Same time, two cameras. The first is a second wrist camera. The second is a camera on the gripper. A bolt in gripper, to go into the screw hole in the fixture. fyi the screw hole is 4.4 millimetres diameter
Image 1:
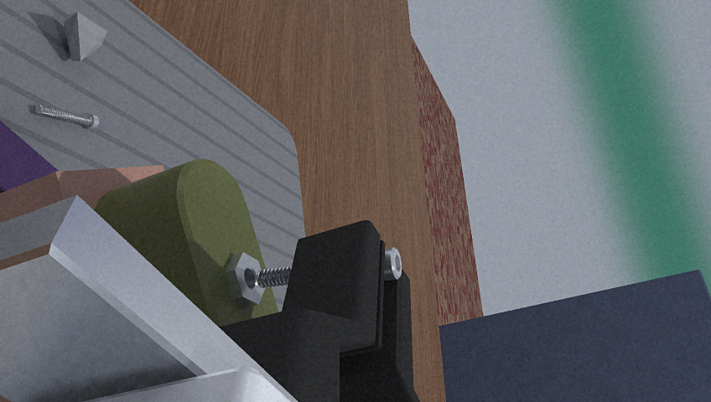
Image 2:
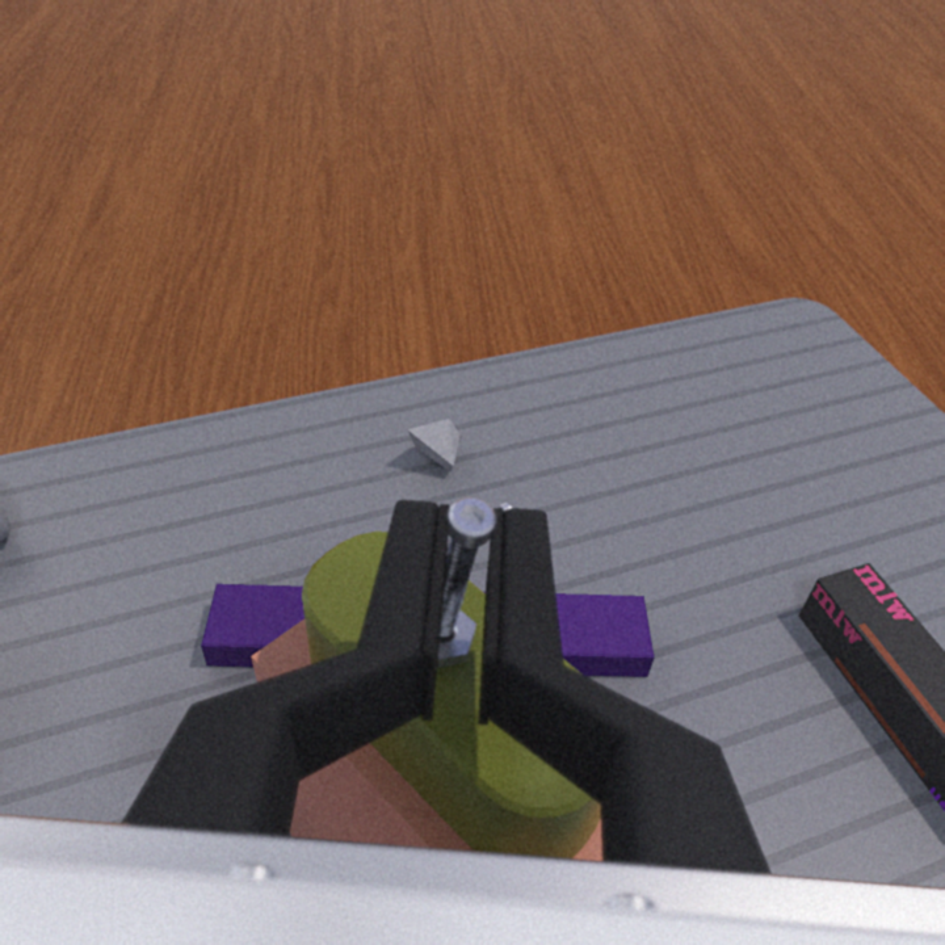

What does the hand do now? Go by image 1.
Swing the bolt's tail end 8 deg up in the image, pivoting on its tip. Shift the bolt 0.7 mm up in the image and 0.5 mm farther from the camera. Then guide it straight in.
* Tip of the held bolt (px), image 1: (261, 278)
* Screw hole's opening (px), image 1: (251, 278)
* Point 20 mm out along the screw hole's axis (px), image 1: (335, 254)
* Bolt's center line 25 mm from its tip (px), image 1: (375, 265)
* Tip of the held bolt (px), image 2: (442, 626)
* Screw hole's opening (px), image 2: (441, 630)
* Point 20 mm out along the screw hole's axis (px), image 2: (445, 551)
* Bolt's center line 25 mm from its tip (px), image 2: (467, 534)
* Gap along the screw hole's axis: 2.6 mm
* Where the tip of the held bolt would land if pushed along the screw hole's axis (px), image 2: (441, 635)
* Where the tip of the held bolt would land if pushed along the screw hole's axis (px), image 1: (250, 281)
